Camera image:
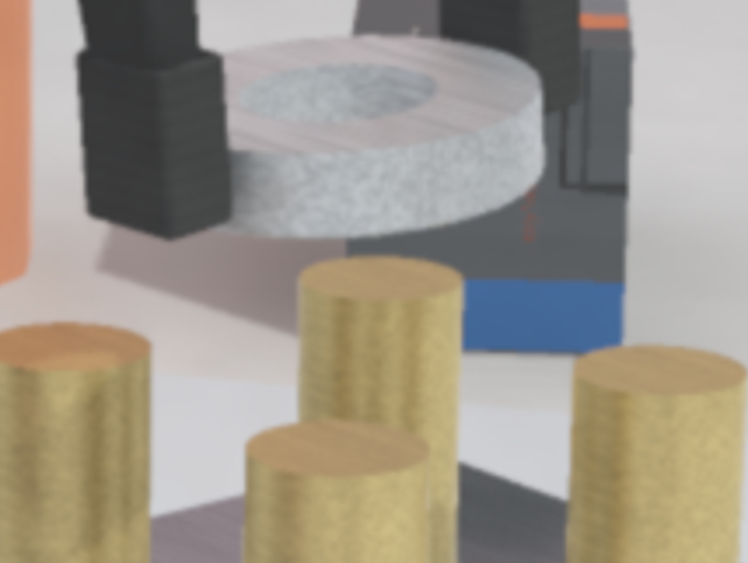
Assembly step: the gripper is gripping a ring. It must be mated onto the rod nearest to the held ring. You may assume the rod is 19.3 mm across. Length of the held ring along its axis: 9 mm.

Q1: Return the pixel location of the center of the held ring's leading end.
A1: (342, 174)
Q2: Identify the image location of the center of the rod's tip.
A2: (337, 448)
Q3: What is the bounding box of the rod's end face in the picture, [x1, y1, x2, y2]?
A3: [245, 420, 430, 477]
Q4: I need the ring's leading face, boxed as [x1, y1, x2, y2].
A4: [143, 115, 542, 239]
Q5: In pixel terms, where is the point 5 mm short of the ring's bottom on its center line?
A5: (340, 128)
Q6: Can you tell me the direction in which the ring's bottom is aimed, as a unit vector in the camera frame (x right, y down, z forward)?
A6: [0.06, 0.94, 0.34]
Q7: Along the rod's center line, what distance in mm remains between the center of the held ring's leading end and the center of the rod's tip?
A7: 29.3 mm
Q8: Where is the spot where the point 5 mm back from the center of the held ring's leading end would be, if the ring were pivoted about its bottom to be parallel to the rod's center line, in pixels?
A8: (343, 127)
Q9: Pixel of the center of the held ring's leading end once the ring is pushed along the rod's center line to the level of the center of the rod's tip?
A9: (337, 448)
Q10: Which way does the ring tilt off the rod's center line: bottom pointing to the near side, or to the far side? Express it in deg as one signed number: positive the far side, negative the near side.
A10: +4
